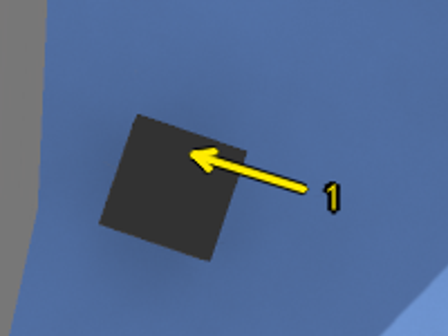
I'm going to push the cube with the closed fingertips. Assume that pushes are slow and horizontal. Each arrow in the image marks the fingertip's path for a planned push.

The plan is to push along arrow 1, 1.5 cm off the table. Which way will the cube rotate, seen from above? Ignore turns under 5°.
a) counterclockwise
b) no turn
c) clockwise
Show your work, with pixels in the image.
The push goes from [303, 189] to [194, 154].
In the image, it goes mostly left.
The center of mass is at [170, 189].
The push's line passes above the center of mass.
Pushing left, above the center of mass, turns it counterclockwise.
Answer: a
